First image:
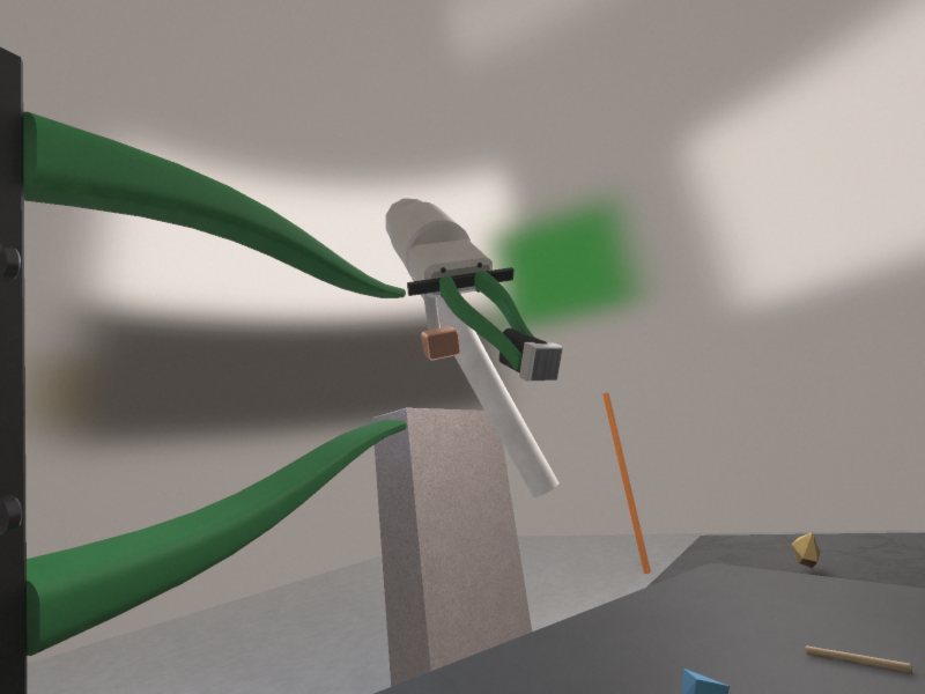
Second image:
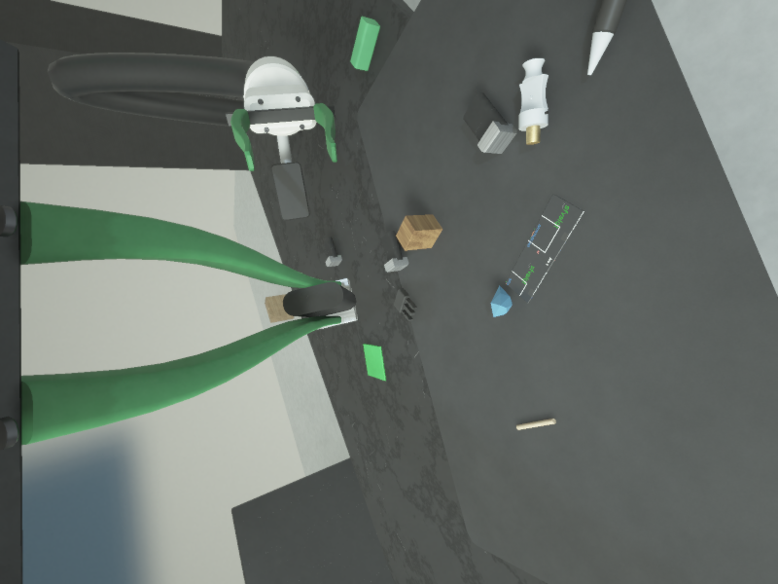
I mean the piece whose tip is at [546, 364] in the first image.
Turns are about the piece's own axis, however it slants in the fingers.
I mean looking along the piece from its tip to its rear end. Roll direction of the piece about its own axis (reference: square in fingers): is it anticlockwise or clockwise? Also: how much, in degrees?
clockwise, 13.0 degrees
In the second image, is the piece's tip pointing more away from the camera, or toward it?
away
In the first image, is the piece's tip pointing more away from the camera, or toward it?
toward
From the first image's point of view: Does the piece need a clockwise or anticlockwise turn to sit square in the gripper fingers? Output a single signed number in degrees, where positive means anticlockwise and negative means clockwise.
13.0
